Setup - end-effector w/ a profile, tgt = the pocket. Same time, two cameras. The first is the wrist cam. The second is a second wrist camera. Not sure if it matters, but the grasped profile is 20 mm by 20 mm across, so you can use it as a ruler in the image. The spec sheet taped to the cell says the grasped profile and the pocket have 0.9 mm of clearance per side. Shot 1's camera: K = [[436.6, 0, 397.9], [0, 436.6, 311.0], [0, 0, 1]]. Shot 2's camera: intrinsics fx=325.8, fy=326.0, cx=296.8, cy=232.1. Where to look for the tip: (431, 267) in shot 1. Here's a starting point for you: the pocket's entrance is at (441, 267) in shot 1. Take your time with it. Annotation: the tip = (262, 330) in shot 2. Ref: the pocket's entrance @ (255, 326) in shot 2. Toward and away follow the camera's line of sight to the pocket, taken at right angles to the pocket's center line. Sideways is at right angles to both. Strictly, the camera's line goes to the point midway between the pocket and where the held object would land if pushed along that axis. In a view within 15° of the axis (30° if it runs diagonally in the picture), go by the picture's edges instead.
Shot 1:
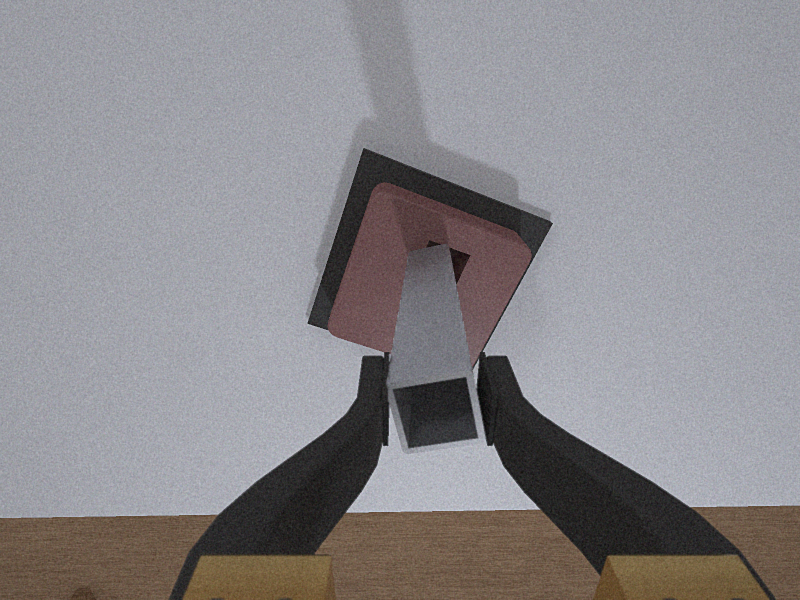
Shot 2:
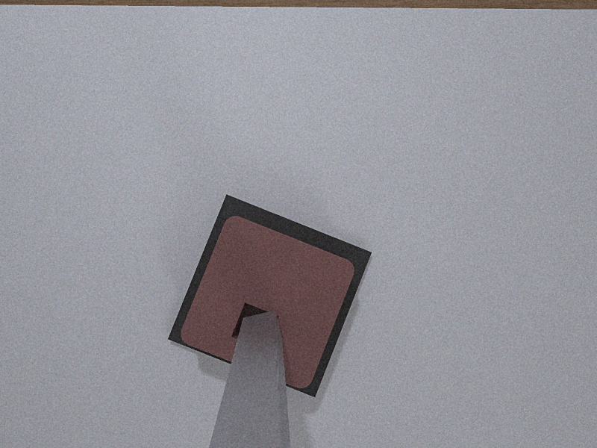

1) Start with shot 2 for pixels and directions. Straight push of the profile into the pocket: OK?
No. Swing the profile's back end 5.2 degrees to the left and 3.8 degrees nearer to the camera, pivoting on its tip. Turn it 33.7 degrees clockwise, as seen from its back end. Move the profile 5 mm to the left. Then guide it straight in.
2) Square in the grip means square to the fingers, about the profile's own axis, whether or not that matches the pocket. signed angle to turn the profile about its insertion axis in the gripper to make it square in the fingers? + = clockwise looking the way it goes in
+13.0°
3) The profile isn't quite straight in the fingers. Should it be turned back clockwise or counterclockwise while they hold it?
It should be turned back clockwise, 13.0 degrees.
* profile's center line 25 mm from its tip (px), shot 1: (432, 282)
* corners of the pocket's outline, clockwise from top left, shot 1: (429, 240), (470, 255), (452, 293), (412, 279)
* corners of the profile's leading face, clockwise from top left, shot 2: (242, 317), (275, 310), (282, 342), (249, 350)
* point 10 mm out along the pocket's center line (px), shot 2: (252, 331)
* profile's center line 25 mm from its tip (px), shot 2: (261, 348)
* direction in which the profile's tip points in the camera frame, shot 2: [-0.08, -0.07, 0.99]
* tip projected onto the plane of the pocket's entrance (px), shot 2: (263, 328)
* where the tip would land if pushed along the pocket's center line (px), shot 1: (431, 264)
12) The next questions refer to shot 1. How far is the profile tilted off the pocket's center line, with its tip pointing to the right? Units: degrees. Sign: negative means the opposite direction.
2.3
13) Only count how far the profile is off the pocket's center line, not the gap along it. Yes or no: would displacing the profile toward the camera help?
No
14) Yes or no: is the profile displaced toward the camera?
Yes
